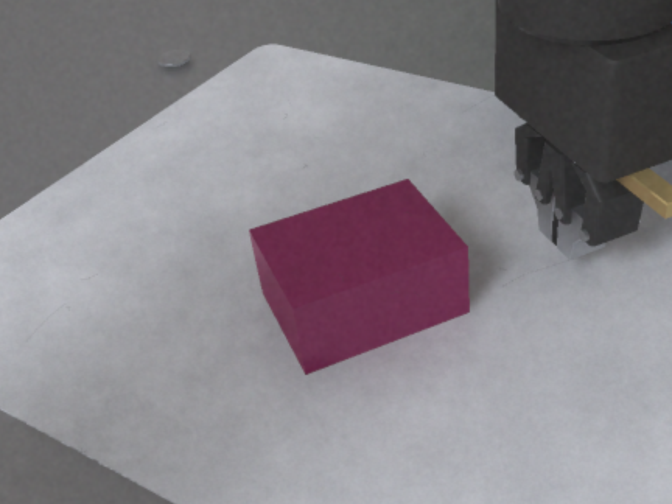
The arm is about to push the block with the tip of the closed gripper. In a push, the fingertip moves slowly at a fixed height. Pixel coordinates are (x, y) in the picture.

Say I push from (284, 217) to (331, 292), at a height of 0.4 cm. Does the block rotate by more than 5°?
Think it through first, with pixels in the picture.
In the picture, it goes mostly down.
The center of mass is at (359, 271). Projected to the push's height, it's at (362, 294).
The push's line passes left of the center of mass.
Pushing down, left of the center of mass, turns it counterclockwise.
Answer: Yes.
